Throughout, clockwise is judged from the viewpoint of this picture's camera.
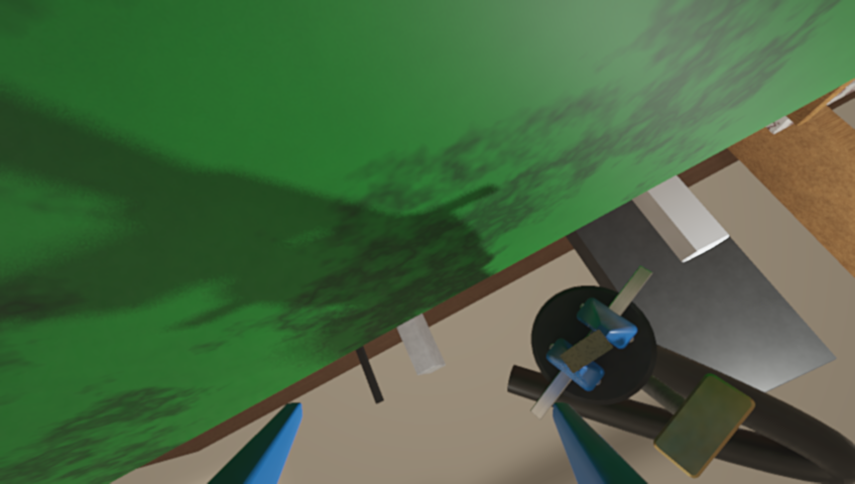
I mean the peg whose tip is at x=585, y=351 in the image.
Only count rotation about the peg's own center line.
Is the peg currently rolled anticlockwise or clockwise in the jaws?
Clockwise
